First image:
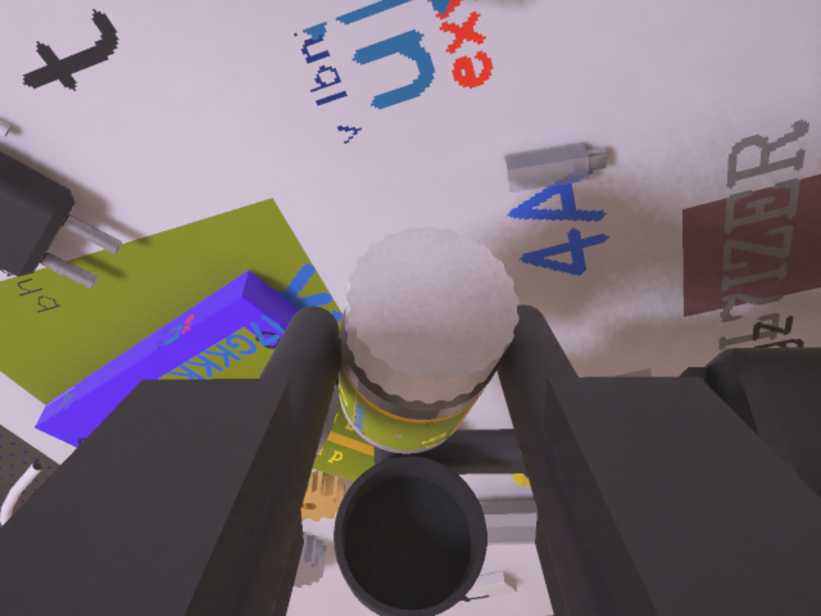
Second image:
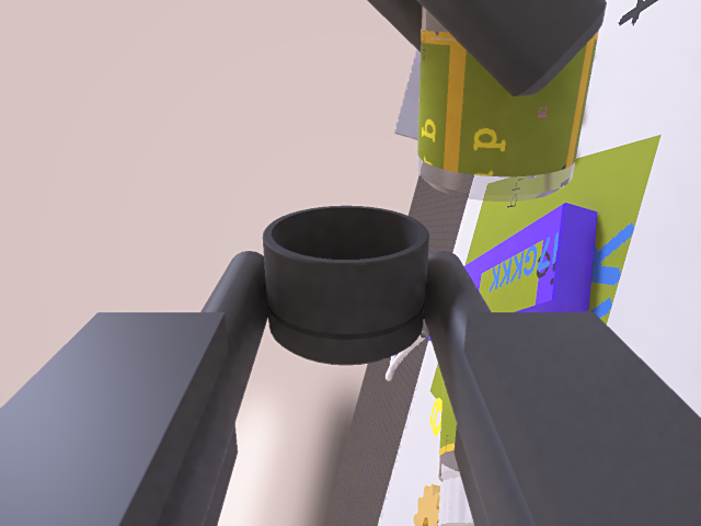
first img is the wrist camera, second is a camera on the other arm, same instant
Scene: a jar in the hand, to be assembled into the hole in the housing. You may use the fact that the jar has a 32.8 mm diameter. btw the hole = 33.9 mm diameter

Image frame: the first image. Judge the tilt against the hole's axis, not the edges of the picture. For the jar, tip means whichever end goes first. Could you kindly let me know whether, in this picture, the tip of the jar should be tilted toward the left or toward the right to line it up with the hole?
The tip should be tilted toward the right.
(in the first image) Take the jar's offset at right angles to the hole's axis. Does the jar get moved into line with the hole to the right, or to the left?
right
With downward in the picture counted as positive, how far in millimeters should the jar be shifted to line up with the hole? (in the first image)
+32 mm
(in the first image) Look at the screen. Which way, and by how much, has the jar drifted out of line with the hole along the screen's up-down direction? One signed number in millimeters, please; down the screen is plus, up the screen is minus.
-32 mm
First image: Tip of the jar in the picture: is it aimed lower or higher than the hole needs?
higher
